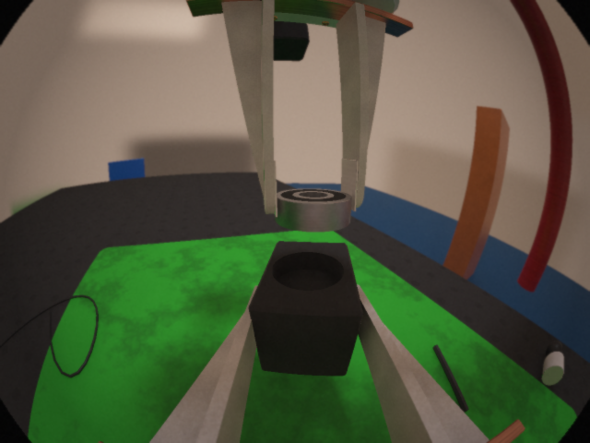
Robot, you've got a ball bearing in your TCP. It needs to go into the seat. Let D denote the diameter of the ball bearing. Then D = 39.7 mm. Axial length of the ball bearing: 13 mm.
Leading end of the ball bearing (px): [312, 218]
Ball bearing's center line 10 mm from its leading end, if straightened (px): [313, 200]
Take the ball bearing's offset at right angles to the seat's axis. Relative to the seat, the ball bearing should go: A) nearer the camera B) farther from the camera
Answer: A
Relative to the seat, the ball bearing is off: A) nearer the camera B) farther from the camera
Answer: B
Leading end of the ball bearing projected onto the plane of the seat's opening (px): [311, 263]
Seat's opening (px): [307, 268]
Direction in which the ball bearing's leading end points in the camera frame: [0.00, 0.95, 0.31]
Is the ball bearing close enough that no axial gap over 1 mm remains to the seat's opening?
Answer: No
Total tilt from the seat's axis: 2°
